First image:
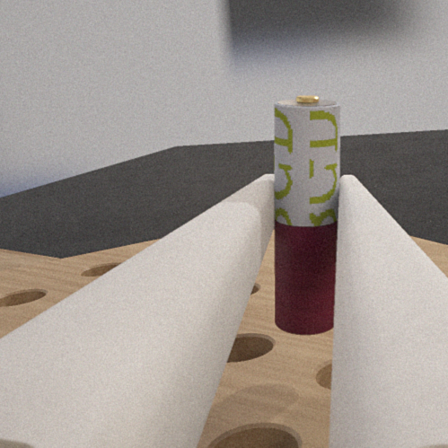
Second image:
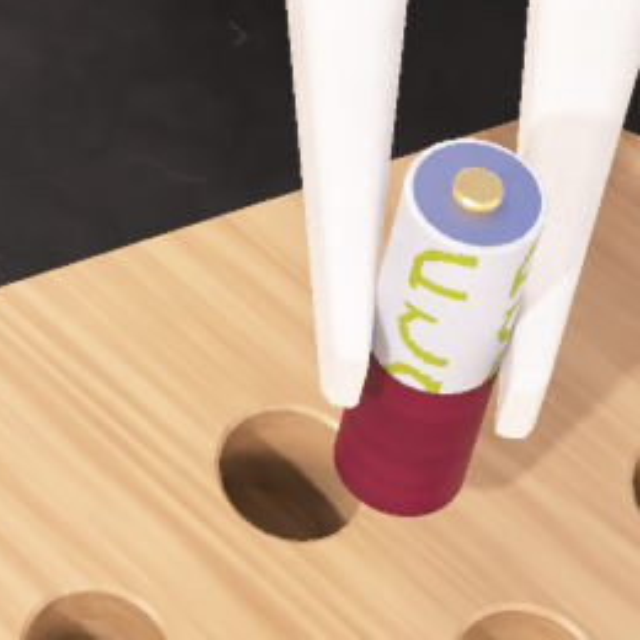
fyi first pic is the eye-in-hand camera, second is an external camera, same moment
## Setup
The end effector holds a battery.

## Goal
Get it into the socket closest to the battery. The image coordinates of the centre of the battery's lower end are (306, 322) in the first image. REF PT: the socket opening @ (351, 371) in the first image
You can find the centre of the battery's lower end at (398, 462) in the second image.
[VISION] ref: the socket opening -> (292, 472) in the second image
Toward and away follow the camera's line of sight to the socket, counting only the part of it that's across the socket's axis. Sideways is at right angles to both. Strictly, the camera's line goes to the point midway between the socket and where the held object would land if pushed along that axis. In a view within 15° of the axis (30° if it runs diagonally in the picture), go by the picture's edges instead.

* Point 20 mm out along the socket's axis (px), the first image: (345, 284)
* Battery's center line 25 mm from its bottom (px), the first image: (306, 214)
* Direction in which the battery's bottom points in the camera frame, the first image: [-0.01, 0.99, 0.14]
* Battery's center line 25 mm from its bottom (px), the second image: (436, 334)
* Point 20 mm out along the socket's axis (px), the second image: (333, 386)
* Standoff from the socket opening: 11.3 mm
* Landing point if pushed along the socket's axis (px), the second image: (374, 509)
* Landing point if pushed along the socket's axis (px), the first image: (310, 370)
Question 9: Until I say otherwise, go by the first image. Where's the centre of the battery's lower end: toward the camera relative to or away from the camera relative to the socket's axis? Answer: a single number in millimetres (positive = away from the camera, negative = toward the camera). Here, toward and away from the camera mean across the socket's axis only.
2.8
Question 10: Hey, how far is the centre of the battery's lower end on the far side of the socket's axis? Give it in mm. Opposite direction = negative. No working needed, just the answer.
2.8
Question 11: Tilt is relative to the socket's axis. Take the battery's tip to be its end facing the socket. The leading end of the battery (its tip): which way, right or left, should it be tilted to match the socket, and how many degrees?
Right, 5°
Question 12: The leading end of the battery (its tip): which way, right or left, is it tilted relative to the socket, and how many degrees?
Left, 5°
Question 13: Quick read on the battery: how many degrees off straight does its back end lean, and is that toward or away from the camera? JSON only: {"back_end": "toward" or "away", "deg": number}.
{"back_end": "toward", "deg": 4}
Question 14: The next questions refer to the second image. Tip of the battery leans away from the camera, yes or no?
No
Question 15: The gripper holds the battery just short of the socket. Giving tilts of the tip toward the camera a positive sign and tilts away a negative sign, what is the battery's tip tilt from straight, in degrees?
+2°
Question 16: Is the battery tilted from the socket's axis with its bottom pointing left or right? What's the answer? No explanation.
Right
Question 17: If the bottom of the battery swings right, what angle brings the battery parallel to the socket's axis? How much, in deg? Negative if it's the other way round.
-6
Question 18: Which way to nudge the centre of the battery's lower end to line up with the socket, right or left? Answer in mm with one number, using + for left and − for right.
9.7
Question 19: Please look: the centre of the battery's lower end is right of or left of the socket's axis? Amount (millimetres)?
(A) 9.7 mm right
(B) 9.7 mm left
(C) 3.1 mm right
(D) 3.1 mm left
A
